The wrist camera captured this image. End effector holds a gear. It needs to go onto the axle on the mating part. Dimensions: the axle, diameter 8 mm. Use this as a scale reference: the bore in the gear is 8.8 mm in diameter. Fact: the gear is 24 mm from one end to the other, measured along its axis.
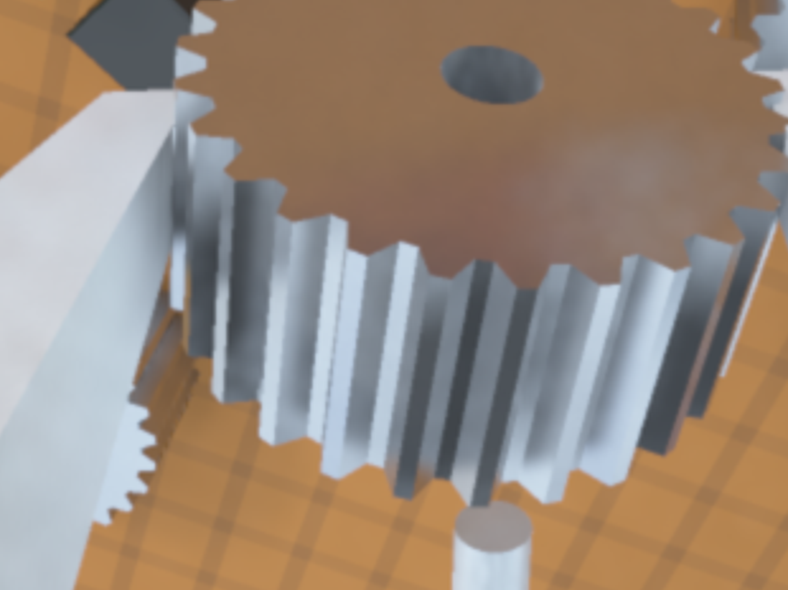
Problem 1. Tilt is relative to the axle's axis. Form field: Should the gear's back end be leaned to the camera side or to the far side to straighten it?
The back end should be leaned 11° to the far side.
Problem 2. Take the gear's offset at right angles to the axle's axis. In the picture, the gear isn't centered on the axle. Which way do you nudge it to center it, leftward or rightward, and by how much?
Rightward, 4.6 mm
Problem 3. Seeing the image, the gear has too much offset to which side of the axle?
The left
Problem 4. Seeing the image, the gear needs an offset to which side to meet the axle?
The right
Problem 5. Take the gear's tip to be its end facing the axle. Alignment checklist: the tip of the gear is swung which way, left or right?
left
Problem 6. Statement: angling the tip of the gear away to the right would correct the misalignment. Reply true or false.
true
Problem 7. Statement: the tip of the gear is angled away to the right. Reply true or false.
false
